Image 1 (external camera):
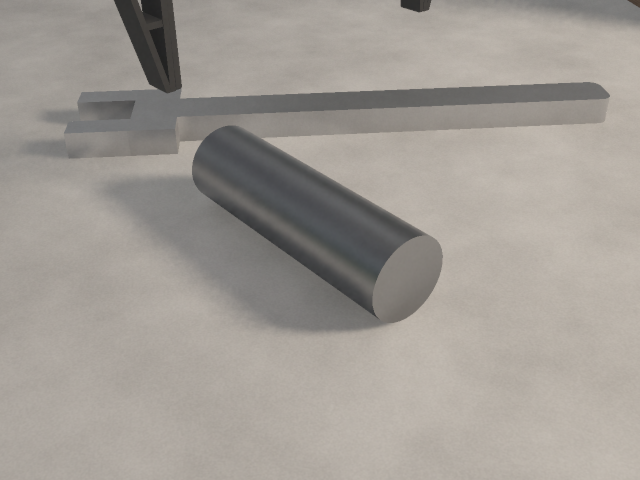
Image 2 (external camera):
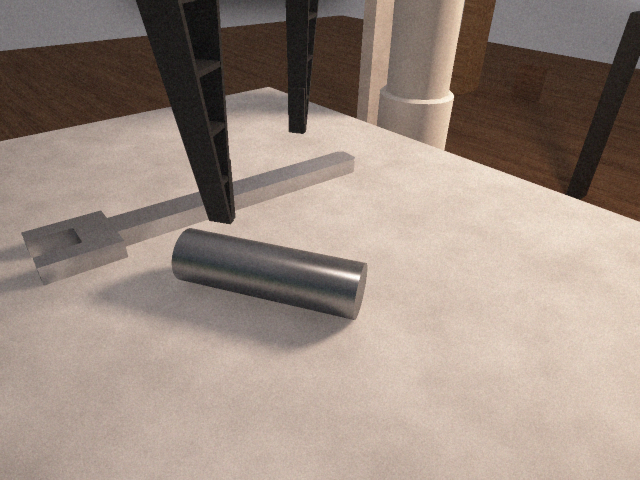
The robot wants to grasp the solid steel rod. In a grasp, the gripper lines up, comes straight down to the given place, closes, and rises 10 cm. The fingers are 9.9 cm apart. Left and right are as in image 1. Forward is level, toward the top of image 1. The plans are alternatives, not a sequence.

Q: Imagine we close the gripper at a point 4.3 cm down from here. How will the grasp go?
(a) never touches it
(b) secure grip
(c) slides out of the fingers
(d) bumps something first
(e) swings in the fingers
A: a

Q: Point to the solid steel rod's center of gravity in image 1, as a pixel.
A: (305, 214)

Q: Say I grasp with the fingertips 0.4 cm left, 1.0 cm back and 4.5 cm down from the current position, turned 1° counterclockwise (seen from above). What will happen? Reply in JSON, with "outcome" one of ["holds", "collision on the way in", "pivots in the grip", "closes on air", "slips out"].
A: {"outcome": "closes on air"}

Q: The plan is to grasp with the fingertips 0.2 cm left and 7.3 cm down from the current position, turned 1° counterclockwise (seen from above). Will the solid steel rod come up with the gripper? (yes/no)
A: yes

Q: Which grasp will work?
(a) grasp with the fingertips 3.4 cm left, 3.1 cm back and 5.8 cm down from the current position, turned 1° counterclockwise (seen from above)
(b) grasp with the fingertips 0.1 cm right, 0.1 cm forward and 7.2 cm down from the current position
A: (b)

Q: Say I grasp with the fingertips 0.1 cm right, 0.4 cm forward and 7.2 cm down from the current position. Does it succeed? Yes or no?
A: Yes

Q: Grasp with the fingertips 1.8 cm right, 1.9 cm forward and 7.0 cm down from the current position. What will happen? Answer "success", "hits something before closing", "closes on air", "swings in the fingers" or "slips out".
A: success
